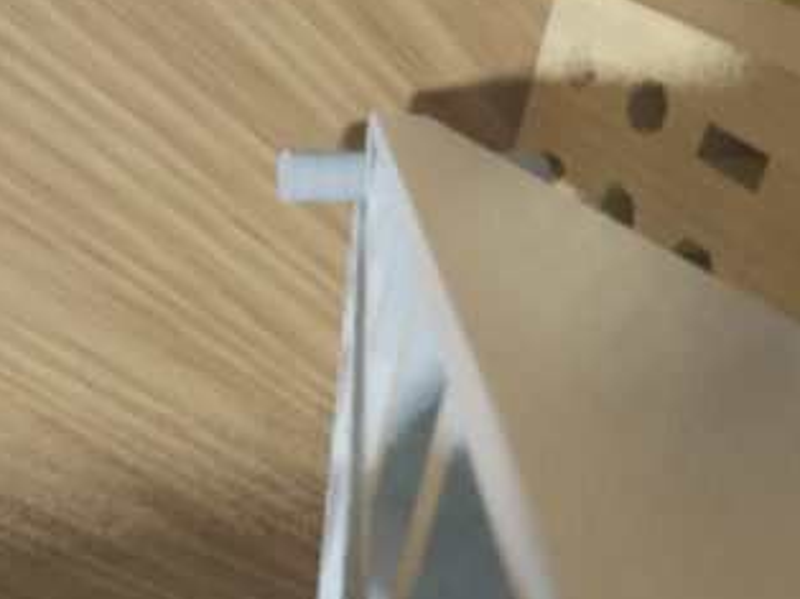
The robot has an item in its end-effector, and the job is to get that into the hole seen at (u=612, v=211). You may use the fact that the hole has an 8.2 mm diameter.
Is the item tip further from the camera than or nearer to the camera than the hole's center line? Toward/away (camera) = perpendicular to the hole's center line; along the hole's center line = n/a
Further
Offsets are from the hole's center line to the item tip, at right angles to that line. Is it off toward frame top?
Yes
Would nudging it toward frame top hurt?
Yes
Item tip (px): (536, 176)
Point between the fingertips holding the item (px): (390, 159)
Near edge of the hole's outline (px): (630, 212)
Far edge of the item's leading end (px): (523, 177)
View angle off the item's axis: 56°
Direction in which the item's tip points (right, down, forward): [0.94, 0.01, 0.33]
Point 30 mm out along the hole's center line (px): (446, 212)
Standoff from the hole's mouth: 7 mm
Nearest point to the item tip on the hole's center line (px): (573, 212)
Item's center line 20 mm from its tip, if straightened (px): (430, 175)
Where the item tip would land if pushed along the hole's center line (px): (574, 177)
